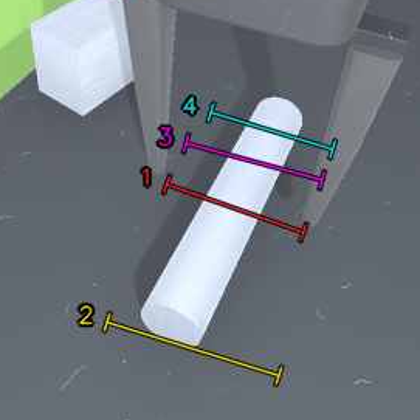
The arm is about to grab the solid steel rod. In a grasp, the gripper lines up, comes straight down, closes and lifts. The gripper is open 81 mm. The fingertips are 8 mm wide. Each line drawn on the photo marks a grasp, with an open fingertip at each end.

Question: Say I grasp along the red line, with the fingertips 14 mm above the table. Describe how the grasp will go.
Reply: It's held firmly, and lifts cleanly.
